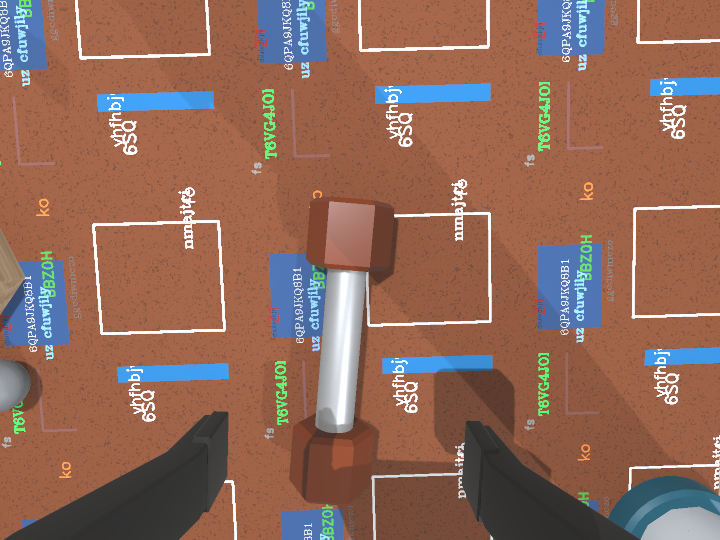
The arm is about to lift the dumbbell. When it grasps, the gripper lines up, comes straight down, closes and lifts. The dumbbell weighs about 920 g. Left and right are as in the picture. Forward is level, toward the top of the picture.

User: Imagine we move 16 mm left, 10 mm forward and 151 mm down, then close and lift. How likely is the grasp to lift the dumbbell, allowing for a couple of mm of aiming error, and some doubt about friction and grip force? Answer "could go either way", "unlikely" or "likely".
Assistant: could go either way

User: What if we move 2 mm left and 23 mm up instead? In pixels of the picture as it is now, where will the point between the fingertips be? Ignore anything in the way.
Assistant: [338, 490]

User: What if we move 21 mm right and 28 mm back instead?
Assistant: [412, 535]

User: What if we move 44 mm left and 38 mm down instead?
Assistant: [235, 403]

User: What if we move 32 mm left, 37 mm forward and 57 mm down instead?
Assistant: [272, 302]

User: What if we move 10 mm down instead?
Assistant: [346, 434]

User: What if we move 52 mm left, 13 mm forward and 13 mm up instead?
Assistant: [157, 426]
